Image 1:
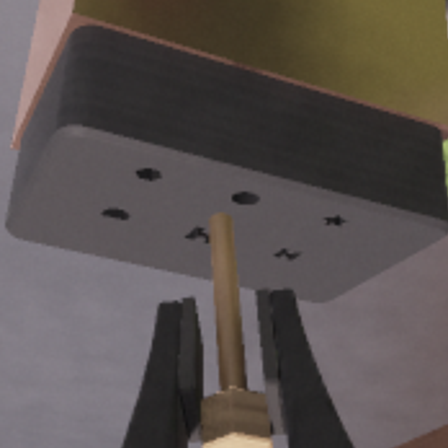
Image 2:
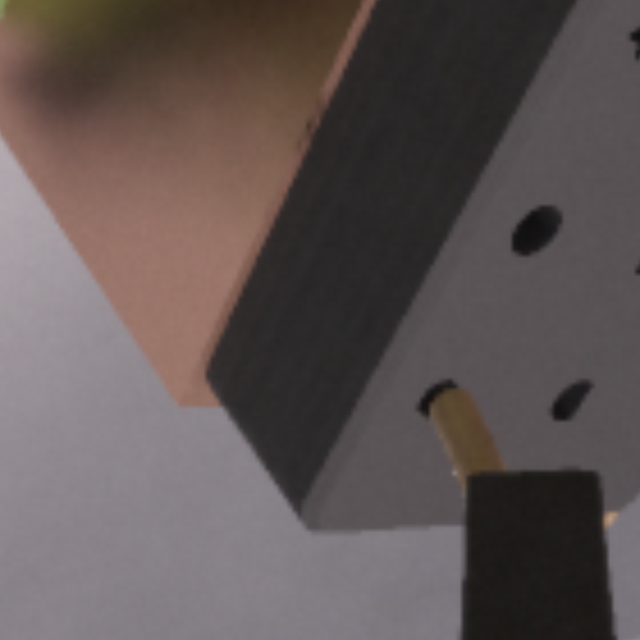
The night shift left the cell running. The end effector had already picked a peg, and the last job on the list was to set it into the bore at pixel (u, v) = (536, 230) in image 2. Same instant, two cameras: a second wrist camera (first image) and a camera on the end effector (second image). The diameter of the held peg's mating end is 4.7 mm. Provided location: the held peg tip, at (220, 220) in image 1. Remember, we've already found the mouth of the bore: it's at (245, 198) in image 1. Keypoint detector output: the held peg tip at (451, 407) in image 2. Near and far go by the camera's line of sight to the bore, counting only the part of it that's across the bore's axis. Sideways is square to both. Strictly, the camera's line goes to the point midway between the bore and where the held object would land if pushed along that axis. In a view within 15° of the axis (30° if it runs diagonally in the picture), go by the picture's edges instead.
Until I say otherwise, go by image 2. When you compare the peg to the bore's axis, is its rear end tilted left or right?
Left
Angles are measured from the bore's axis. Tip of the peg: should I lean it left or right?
Left.
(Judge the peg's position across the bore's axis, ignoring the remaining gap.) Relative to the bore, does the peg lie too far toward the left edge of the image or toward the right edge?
It lies too far toward the left edge.
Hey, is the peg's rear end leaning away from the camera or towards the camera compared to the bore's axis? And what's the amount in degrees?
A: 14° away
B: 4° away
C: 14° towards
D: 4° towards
C
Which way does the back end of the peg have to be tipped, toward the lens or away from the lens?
Away from the lens
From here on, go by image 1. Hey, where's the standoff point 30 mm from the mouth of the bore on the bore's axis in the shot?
(241, 327)
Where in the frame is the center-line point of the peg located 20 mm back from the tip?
(227, 305)
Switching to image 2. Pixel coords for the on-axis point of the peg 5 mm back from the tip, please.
(466, 439)
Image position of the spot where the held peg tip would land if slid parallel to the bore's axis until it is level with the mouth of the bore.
(378, 316)
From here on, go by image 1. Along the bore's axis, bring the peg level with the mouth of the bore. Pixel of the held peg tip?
(223, 155)
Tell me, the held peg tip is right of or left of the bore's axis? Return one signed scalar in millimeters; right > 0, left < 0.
-5
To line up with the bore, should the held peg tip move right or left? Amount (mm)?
Right, 5 mm
